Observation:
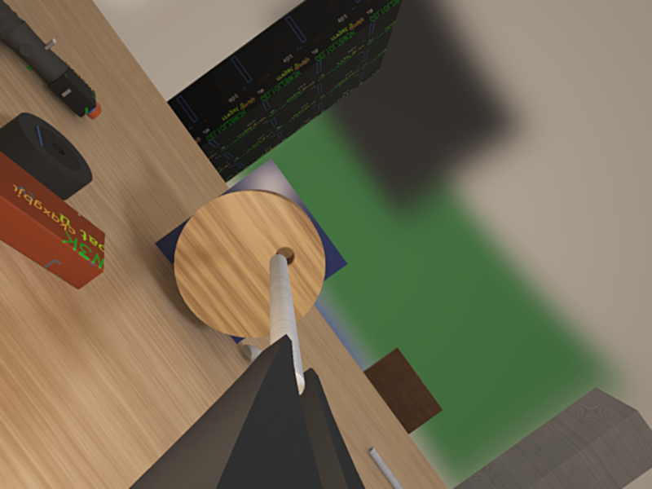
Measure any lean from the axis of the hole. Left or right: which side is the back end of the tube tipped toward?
Right

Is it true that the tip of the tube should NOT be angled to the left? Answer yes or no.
yes

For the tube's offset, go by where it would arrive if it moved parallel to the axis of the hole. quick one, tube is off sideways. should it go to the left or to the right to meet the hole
to the right

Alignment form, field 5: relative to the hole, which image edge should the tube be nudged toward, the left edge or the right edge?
Right edge

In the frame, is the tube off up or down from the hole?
up

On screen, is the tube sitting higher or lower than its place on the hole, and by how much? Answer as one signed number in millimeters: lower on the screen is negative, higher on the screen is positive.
+2.5 mm

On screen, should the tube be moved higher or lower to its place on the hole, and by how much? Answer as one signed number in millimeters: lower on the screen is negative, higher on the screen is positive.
-2.5 mm

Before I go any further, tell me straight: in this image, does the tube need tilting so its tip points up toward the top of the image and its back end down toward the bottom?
No
